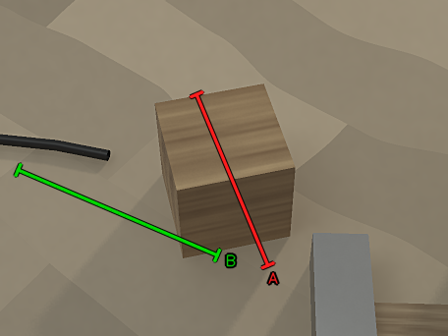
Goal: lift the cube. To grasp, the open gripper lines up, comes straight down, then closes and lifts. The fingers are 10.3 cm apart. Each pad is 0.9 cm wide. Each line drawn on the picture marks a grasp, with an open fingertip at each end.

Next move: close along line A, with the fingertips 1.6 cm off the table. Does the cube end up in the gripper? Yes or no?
Yes
